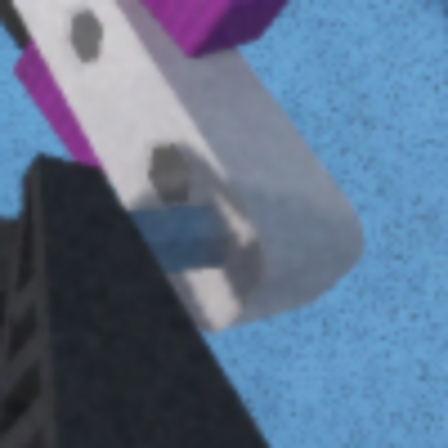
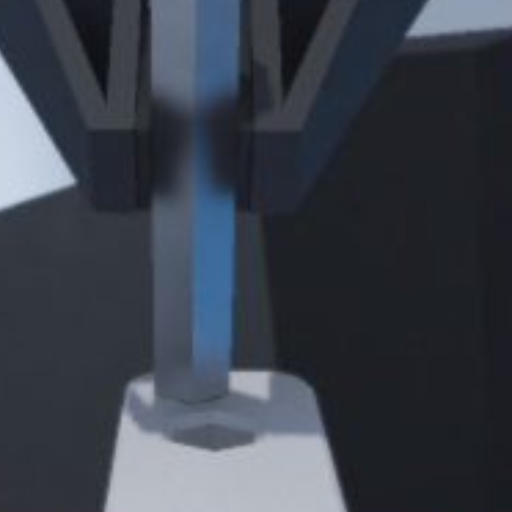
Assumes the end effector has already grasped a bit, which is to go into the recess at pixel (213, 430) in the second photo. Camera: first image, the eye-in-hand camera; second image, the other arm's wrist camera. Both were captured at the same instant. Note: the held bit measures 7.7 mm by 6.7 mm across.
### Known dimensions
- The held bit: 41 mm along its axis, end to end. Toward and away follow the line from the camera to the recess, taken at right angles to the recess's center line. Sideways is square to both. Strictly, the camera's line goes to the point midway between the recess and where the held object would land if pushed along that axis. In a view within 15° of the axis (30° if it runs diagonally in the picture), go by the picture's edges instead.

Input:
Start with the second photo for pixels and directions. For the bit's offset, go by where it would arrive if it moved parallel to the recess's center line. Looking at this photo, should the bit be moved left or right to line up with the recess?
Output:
It should be moved right.
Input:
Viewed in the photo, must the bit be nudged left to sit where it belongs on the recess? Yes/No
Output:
No
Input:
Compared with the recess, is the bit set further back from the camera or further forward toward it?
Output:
Further back
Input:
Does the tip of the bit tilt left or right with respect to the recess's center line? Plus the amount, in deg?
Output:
0°
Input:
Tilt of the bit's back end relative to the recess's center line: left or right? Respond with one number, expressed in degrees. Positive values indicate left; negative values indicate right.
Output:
0
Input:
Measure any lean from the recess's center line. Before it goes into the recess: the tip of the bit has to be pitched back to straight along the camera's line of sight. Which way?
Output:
Toward the lens
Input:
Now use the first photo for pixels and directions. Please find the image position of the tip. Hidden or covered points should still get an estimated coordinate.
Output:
x=209, y=235
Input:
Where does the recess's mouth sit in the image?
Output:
x=163, y=175
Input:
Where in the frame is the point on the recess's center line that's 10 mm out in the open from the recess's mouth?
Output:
x=99, y=186
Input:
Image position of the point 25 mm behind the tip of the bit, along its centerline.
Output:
x=19, y=252
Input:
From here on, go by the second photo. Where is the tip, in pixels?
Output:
x=192, y=389
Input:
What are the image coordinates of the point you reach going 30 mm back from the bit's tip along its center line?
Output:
x=195, y=29
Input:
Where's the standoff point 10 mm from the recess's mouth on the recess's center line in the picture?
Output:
x=216, y=312
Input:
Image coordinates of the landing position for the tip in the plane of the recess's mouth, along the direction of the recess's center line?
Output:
x=192, y=394
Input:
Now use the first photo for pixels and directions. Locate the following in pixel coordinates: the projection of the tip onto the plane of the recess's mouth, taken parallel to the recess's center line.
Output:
x=212, y=234
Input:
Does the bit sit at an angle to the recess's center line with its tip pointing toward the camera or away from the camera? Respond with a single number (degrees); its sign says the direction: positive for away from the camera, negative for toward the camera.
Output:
-2
